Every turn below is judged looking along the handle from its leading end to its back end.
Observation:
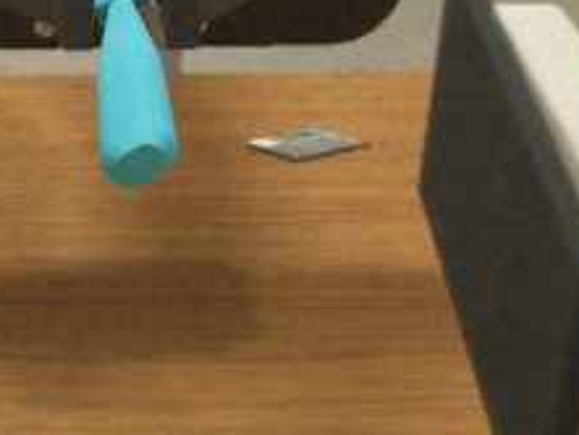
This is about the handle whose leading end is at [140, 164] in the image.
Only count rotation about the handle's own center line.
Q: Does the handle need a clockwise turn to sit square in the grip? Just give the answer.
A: yes
